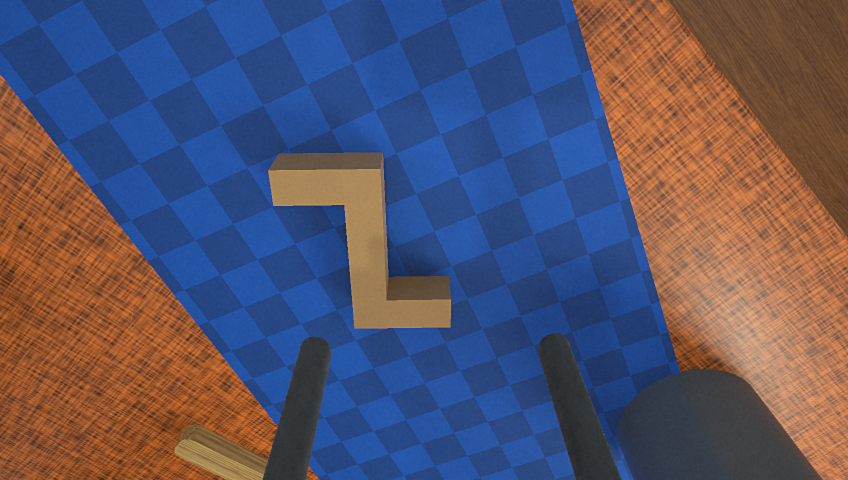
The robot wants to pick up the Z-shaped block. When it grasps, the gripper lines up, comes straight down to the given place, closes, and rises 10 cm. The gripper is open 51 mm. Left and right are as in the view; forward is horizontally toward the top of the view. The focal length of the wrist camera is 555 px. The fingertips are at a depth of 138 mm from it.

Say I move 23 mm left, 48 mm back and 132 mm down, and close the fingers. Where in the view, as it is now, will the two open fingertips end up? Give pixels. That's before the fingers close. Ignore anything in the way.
(328, 254) and (431, 253)

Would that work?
Yes

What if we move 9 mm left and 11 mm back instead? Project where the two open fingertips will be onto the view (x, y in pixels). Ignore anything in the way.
(301, 381) and (500, 378)
